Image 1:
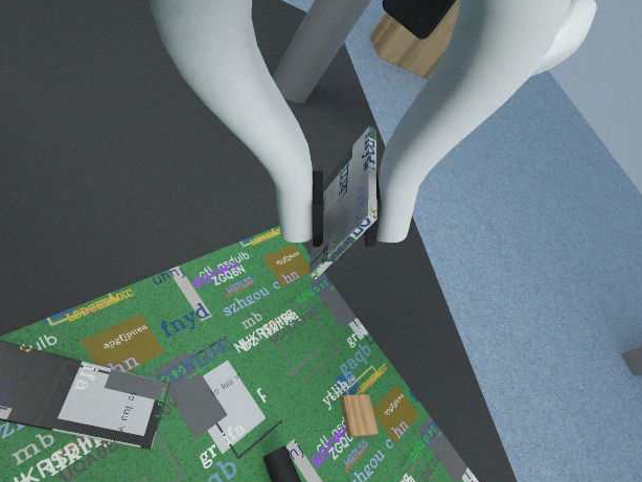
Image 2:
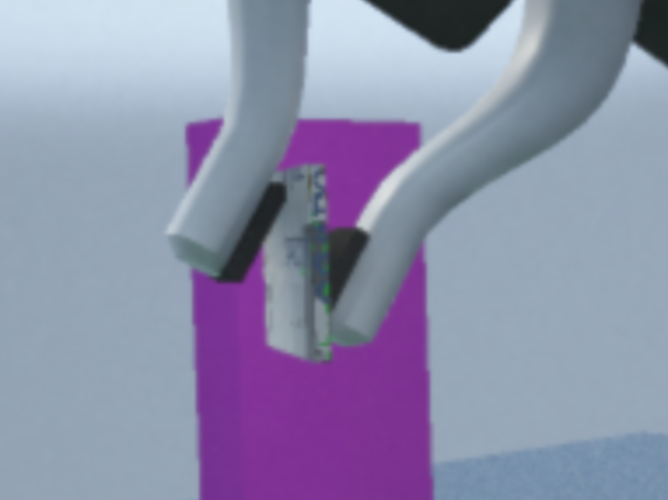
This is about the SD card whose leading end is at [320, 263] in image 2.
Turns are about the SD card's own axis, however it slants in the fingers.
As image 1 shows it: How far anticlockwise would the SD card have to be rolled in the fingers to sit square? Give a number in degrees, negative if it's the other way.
31

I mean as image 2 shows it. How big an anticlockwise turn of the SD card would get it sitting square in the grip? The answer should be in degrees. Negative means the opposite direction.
-31

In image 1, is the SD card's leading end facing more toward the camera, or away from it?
Away

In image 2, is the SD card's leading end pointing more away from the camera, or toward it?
Toward
